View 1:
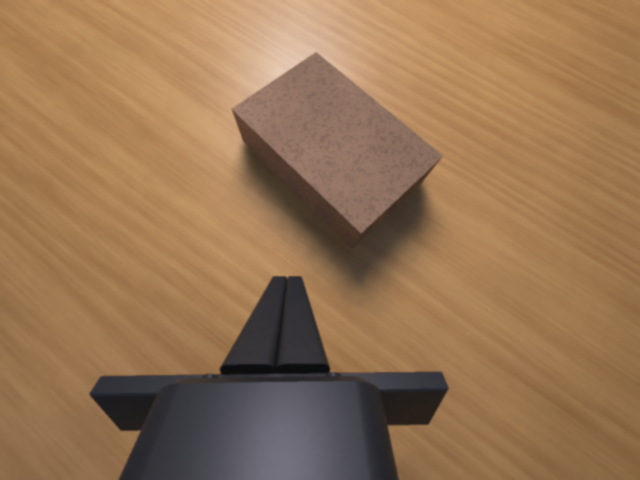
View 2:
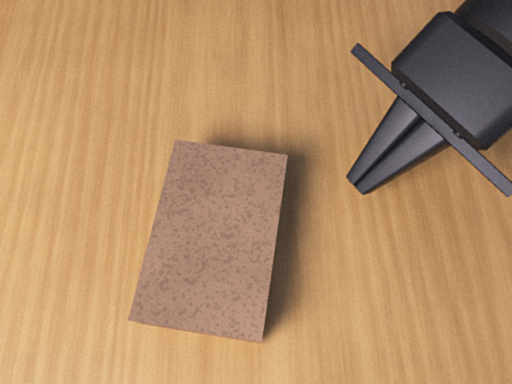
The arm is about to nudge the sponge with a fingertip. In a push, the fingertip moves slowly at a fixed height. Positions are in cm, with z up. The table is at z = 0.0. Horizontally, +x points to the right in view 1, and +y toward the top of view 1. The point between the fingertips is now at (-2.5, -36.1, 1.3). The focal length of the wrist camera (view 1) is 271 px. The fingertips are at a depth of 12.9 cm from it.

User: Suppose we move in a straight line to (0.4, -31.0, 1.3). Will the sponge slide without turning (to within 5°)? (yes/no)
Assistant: no

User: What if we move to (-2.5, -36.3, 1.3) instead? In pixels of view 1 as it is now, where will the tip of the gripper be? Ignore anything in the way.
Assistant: (287, 292)

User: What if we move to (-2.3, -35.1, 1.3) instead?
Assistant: (292, 269)
